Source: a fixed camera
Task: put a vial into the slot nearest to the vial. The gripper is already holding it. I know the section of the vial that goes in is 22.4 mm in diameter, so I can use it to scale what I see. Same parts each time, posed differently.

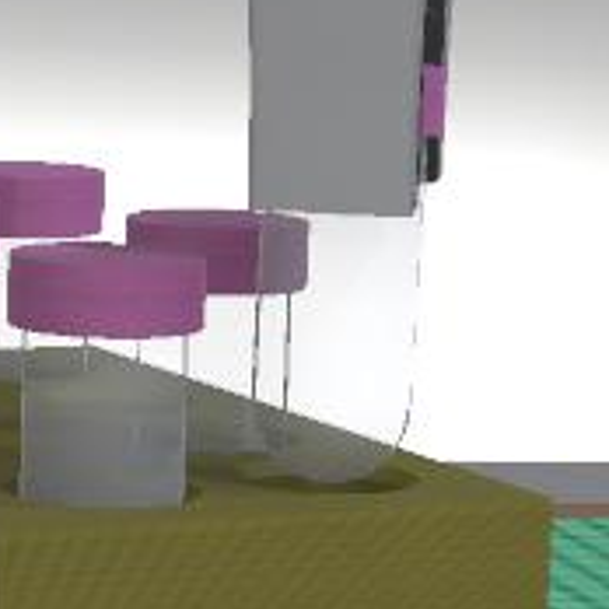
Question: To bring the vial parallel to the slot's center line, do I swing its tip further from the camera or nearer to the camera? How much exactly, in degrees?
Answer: further, 5°
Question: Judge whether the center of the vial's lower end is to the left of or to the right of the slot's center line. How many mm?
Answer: right, 0.8 mm
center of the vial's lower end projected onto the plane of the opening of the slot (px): (327, 483)

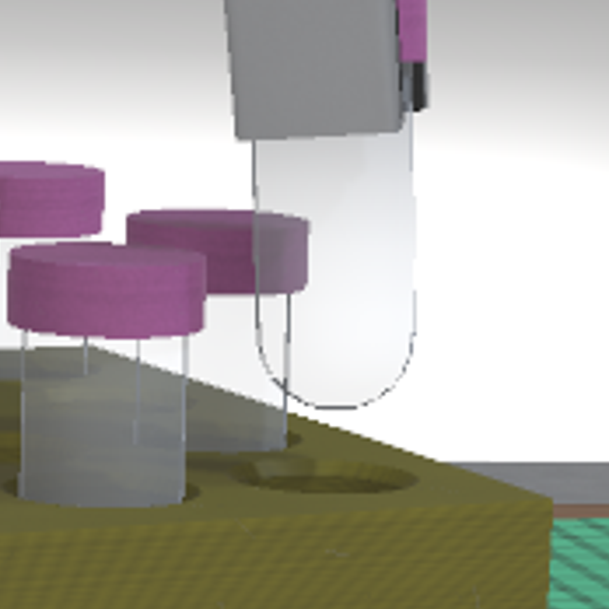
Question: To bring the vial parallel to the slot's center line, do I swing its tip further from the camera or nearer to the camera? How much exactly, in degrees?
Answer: further, 3°
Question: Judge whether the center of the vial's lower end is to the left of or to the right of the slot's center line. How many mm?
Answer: right, 1.9 mm
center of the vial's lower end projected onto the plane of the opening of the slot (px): (335, 476)

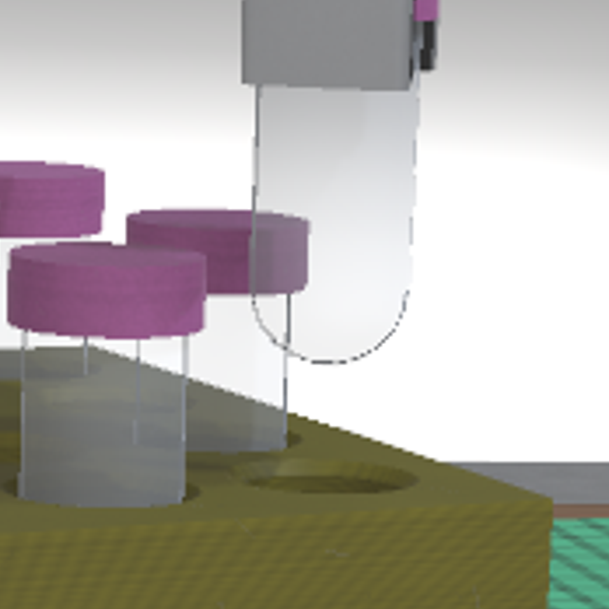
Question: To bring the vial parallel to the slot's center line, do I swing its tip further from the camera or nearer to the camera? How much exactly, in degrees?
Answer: 0°
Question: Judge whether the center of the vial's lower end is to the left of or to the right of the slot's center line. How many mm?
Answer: 0.0 mm
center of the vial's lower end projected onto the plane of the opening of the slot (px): (322, 476)
